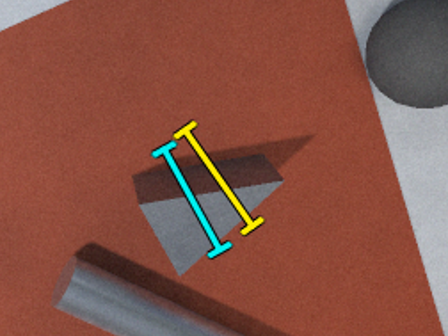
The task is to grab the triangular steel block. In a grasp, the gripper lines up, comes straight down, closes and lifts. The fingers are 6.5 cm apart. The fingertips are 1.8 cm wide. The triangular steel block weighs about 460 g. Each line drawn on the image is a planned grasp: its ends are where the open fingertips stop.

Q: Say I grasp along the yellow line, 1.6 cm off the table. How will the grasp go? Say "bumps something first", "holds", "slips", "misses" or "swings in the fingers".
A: holds
